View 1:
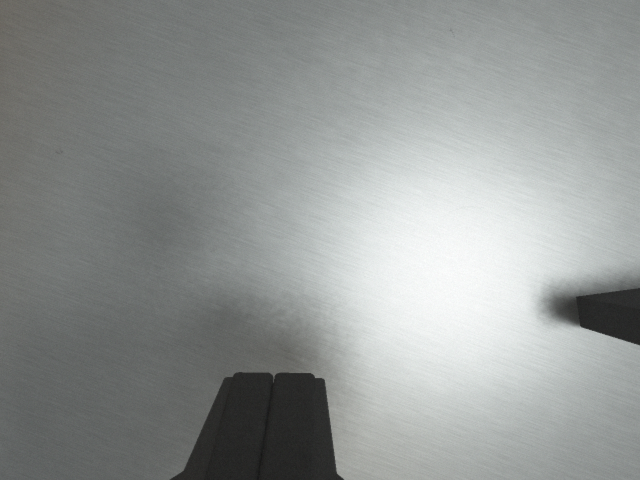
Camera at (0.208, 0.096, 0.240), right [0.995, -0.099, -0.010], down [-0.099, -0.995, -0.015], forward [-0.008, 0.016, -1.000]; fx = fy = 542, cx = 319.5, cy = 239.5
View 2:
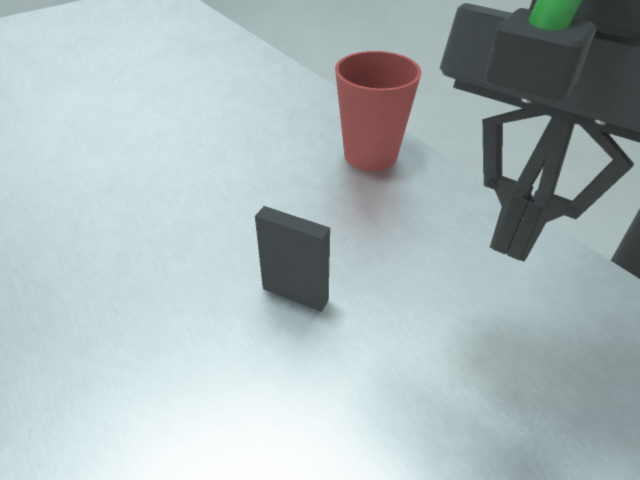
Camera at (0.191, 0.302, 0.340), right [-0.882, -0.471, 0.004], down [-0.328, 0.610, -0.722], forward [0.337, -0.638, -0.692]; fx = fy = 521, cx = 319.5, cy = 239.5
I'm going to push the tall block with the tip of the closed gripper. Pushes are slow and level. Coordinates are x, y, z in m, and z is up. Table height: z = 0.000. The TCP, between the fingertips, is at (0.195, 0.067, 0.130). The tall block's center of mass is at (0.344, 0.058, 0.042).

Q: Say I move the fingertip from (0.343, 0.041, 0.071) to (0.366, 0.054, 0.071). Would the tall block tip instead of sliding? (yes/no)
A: yes
